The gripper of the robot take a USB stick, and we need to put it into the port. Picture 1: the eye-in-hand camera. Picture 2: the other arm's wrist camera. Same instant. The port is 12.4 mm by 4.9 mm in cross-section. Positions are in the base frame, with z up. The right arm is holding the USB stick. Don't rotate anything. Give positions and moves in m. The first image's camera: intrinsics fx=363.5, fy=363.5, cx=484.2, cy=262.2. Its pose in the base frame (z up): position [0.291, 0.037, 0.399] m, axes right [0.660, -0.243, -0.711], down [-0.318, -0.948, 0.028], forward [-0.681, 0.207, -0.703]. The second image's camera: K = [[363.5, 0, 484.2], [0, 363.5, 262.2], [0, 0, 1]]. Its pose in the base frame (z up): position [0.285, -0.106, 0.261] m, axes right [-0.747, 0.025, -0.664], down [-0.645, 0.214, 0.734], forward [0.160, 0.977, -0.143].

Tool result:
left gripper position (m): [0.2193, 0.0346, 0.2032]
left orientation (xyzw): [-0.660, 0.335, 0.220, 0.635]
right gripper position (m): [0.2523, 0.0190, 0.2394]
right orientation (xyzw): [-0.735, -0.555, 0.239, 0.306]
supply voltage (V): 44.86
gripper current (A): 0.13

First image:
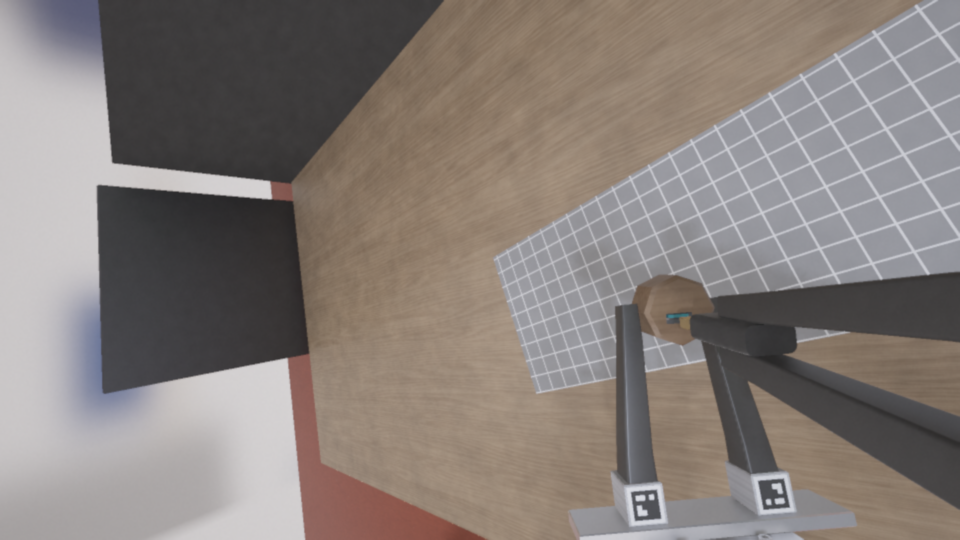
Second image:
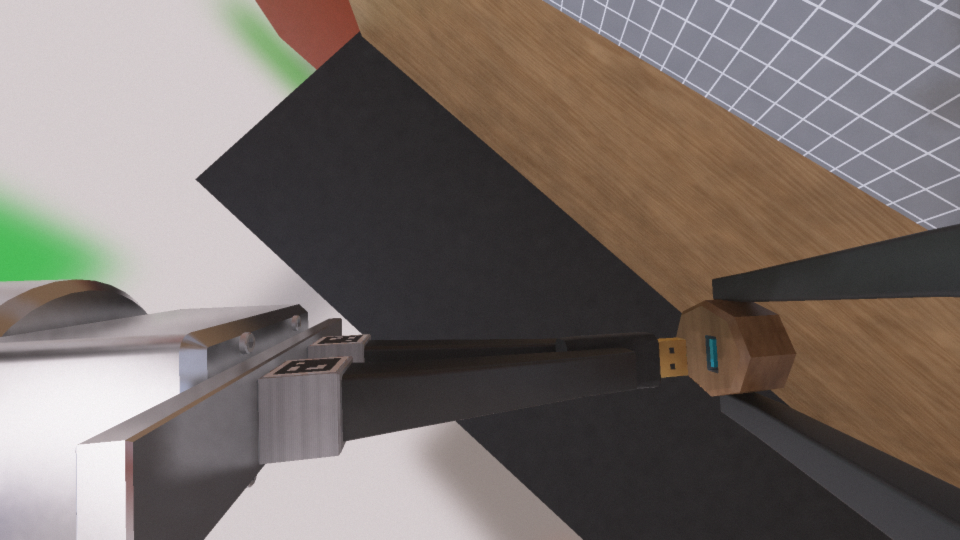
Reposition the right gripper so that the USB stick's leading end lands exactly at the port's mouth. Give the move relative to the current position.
[-0.0078, 0.0021, -0.0078]
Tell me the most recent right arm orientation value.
[-0.735, -0.555, 0.239, 0.306]
